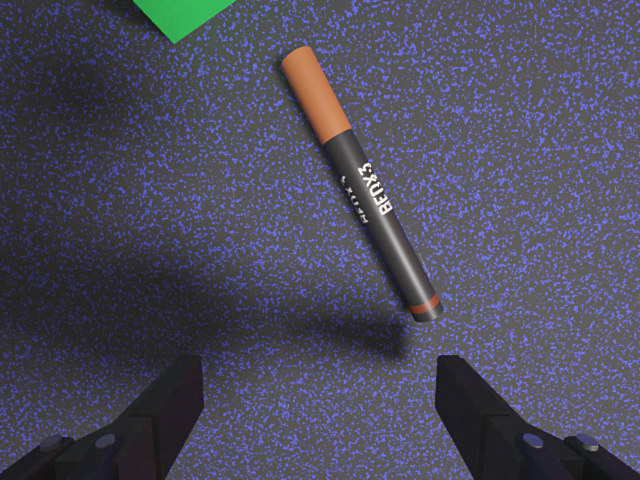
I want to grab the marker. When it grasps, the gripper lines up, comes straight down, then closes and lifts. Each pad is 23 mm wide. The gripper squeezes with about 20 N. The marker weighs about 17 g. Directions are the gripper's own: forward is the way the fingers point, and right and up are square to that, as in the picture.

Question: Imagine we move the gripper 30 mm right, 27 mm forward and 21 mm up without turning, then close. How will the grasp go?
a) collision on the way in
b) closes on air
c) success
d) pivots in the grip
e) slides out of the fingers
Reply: c
